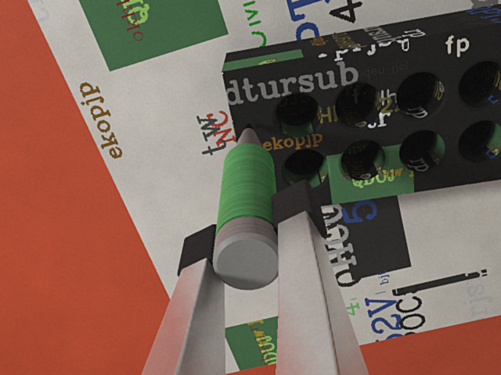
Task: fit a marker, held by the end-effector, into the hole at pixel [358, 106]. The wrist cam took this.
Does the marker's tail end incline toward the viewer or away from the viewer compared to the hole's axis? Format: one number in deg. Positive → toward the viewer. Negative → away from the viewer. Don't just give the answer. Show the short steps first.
If it were straight, the marker would be seen about 20° from end-on
It's seen about 20° from end-on
Its tail end leans 20 - 20 = 0°
Final answer: 0
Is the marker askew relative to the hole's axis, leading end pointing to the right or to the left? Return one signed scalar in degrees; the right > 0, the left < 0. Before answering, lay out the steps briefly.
Leading end at (248, 125)
50 mm back along its center line: (248, 185)
If it were straight, that would be at (246, 184)
The difference has a component of 1.6 px to the right
At about 3.41 px/mm, that's 1.6 / 3.41 = 0.5 mm
Its tail end leans asin(0.5 / 50) = 1° that way, so its leading end points to the left
Final answer: -1
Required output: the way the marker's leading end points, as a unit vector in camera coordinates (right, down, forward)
[0.00, -0.46, 0.89]
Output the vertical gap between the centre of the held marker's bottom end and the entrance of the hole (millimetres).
1.8
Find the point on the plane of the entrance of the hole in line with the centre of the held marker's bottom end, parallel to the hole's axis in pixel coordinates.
(249, 123)
